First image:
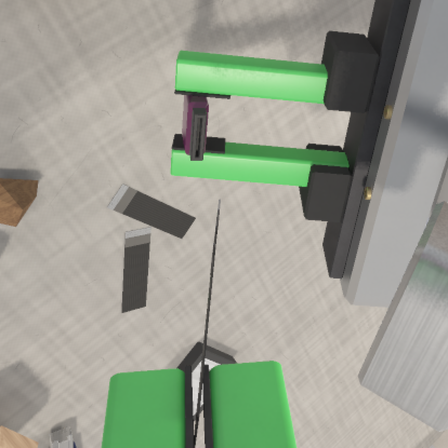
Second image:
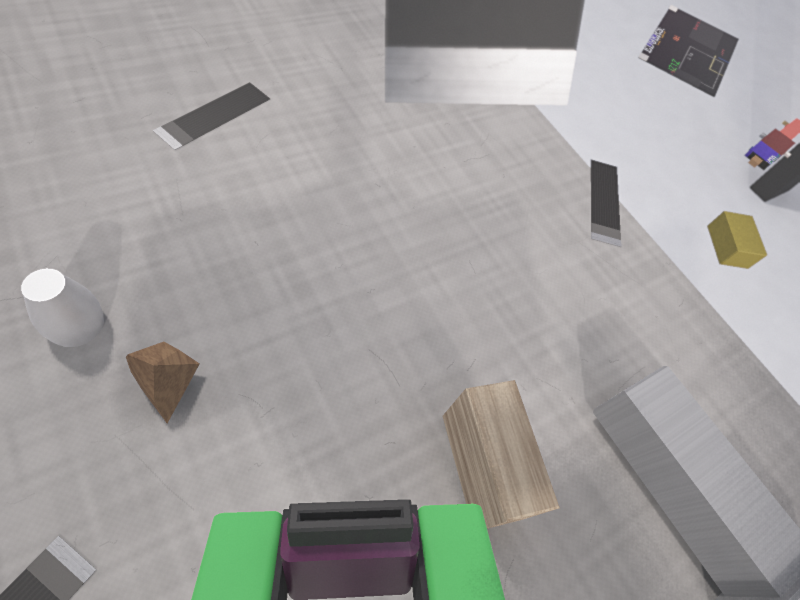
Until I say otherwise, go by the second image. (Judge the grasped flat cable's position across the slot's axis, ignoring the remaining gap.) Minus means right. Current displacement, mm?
-9.7 mm
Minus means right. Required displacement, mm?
9.7 mm
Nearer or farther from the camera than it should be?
farther
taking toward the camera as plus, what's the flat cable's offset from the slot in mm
-3.7 mm
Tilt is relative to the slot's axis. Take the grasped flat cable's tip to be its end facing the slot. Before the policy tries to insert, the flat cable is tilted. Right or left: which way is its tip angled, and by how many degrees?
Right, 3 degrees
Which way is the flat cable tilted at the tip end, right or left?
Right
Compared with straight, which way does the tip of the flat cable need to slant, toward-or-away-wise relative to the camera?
Away from the camera
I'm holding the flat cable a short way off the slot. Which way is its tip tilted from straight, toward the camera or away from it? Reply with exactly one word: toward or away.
toward
